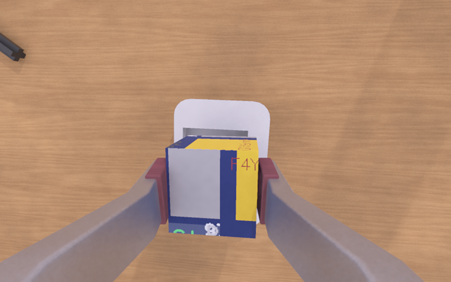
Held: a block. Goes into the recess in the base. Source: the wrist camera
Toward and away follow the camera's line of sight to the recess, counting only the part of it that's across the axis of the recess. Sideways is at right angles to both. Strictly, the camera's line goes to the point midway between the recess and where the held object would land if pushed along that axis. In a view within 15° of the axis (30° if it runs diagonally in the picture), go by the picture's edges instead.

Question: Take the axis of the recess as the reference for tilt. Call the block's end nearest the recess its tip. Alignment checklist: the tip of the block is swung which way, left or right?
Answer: right

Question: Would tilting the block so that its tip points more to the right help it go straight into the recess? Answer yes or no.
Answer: no

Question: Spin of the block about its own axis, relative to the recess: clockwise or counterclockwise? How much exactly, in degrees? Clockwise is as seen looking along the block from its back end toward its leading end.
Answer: 2° counterclockwise

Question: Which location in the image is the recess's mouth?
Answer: (214, 161)

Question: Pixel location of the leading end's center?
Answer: (221, 169)

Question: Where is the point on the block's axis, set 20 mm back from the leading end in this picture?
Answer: (216, 180)

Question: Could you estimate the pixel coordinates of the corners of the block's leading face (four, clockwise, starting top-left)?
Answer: (188, 135), (256, 136), (254, 202), (189, 198)

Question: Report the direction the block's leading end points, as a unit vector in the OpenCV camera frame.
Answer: [0.11, -0.17, 0.98]

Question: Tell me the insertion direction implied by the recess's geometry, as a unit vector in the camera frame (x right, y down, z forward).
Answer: [0.07, -0.18, 0.98]

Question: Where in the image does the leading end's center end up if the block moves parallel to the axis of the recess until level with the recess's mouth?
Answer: (223, 163)

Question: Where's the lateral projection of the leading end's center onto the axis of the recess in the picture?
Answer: (211, 166)

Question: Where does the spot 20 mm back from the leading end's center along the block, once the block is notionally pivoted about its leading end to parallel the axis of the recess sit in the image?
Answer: (218, 180)
